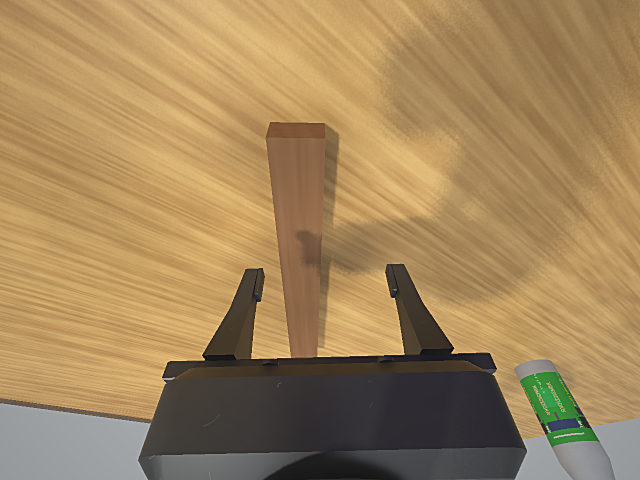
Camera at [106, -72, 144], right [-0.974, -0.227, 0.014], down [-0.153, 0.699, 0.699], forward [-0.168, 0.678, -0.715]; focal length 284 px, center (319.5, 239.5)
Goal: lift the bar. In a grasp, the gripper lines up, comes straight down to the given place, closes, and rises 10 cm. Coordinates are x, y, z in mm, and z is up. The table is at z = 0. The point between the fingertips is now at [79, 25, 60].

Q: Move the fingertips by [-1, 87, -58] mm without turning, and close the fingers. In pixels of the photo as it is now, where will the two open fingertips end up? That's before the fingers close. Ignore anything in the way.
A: [264, 283] and [332, 280]

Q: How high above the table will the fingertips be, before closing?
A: 3 mm

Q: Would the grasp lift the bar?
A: Yes
